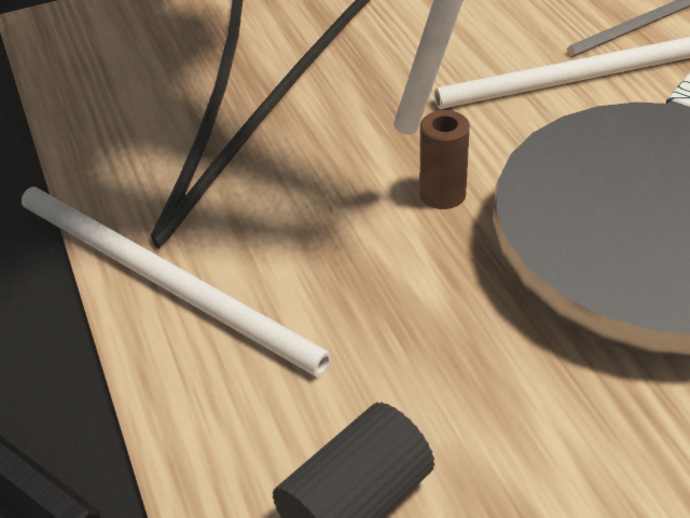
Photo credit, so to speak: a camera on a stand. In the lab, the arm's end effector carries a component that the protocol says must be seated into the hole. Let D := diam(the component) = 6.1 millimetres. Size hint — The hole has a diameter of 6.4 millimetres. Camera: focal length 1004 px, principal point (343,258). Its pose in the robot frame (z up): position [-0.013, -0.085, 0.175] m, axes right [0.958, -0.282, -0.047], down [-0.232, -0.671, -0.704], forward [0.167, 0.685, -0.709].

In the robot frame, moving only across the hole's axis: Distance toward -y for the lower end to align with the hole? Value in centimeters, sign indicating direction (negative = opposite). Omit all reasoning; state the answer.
+0.14
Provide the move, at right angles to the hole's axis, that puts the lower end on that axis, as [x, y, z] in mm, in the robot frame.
[9.6, -1.4, 0.0]
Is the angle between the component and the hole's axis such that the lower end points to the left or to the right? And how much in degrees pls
left, 14.1°
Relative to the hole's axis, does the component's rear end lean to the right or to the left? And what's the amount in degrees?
right, 14.1°
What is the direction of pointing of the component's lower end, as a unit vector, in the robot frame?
[-0.19, 0.18, -0.96]
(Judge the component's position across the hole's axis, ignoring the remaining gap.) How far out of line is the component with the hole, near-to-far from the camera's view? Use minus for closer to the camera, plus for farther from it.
-2.0 mm
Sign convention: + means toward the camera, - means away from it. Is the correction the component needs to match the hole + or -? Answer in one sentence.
The correction is -.
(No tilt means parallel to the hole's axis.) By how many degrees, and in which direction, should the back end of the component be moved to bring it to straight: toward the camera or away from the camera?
6.0°, away from the camera
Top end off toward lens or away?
toward
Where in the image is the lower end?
(405,125)
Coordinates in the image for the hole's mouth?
(444,123)
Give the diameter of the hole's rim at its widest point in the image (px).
26 px
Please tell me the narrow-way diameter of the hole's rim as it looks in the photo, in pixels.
16 px
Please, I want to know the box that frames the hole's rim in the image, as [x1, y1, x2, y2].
[432, 116, 457, 131]
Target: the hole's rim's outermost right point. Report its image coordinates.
(458,124)
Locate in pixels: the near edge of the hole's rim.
(445,132)
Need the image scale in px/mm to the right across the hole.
4.1
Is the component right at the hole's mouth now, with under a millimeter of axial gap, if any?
yes
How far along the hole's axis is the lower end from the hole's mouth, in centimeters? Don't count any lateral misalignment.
0.10 cm
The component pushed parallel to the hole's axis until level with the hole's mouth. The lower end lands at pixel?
(405,128)
